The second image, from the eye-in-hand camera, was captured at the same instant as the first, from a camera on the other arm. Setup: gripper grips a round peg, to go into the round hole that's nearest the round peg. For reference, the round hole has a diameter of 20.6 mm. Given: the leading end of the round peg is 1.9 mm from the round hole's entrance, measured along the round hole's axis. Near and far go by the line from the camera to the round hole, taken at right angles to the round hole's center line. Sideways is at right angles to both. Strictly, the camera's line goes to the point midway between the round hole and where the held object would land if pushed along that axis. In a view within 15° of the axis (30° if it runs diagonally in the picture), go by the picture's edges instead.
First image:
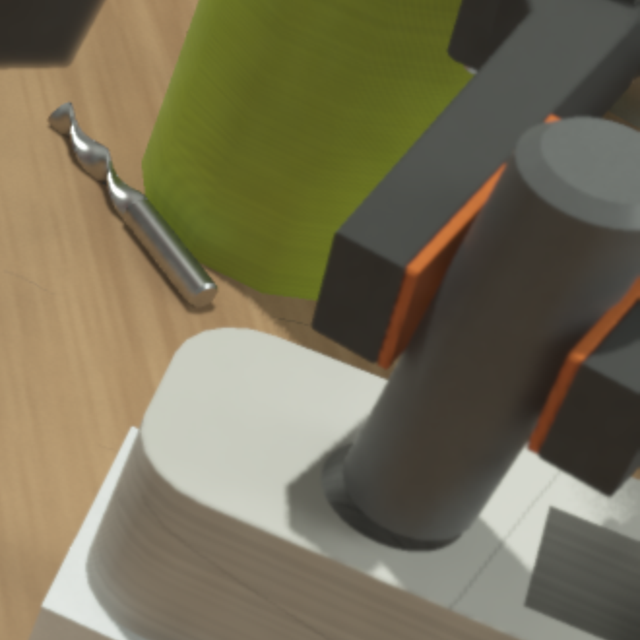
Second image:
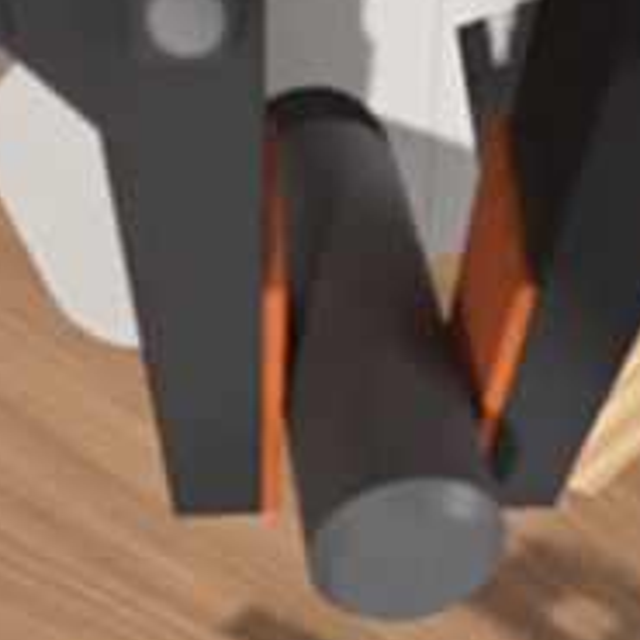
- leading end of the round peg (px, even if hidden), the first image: x=405, y=495
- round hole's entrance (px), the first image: x=394, y=495
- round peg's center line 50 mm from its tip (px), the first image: x=562, y=235
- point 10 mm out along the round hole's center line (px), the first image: x=422, y=448
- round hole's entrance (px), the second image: x=308, y=174
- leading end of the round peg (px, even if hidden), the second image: x=322, y=188
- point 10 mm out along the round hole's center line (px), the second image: x=319, y=219
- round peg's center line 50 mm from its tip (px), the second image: x=390, y=480
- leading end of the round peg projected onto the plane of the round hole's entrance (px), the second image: x=320, y=180
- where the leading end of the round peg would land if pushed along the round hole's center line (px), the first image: x=400, y=503
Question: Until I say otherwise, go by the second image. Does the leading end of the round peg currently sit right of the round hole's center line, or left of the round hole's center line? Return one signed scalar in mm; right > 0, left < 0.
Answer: 1.2
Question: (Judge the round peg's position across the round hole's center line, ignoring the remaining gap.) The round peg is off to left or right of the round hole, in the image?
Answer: Right
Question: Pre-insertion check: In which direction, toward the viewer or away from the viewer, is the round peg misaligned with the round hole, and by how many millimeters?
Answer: Away from the viewer, 1.1 mm
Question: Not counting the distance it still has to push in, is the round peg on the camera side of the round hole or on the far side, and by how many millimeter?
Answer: On the far side, 1.1 mm.
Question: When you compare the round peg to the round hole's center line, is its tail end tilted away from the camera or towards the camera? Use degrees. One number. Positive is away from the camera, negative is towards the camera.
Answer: 3
